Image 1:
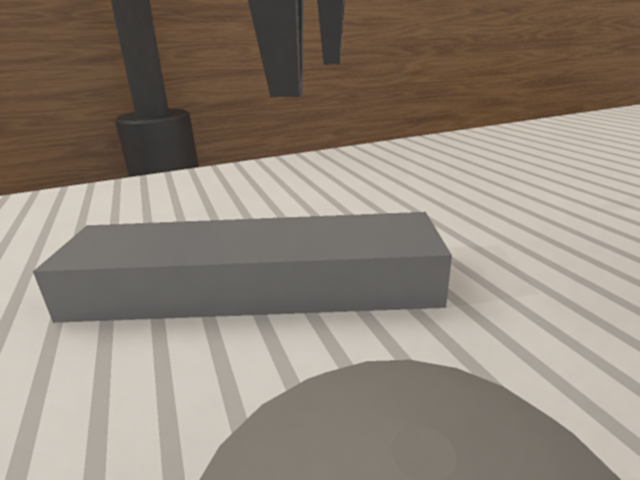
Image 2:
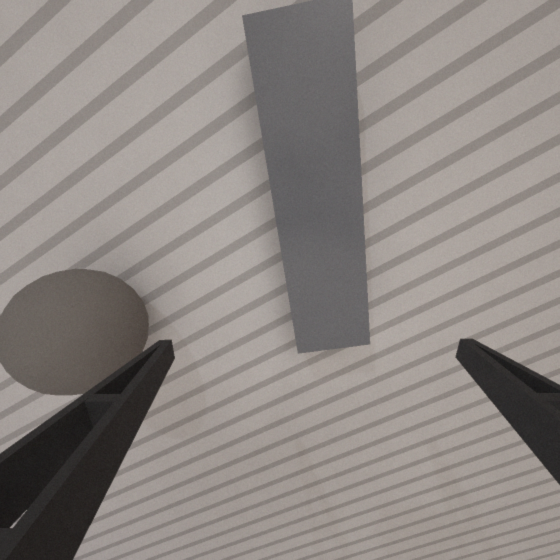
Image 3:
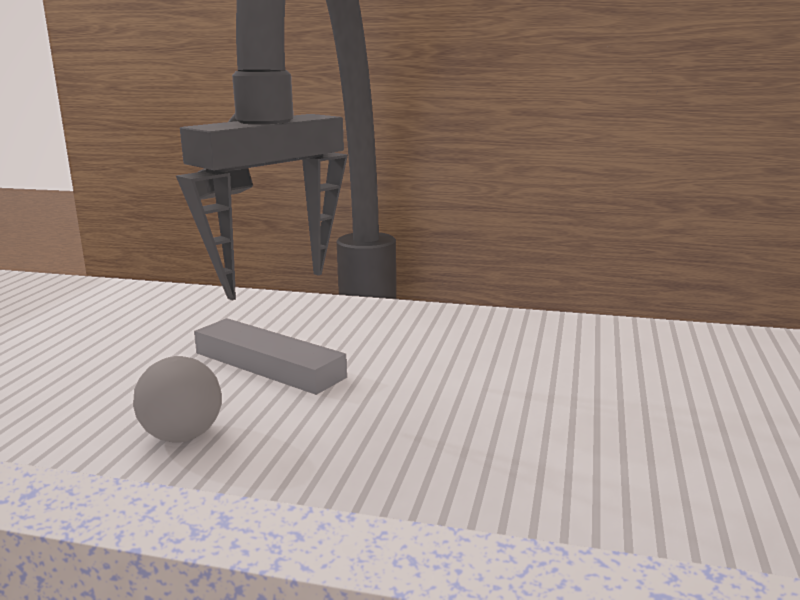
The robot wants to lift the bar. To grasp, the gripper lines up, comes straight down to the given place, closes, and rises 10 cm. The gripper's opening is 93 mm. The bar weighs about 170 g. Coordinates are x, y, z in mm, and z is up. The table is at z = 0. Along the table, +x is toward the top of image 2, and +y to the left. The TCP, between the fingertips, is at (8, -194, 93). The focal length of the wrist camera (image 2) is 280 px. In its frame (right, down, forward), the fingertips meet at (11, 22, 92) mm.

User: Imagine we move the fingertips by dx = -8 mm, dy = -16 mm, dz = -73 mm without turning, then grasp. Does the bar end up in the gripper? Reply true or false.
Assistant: true

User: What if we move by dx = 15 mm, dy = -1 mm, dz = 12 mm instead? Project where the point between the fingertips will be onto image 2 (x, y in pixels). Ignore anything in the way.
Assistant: (324, 327)

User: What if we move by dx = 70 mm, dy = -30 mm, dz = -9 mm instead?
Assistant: (438, 105)
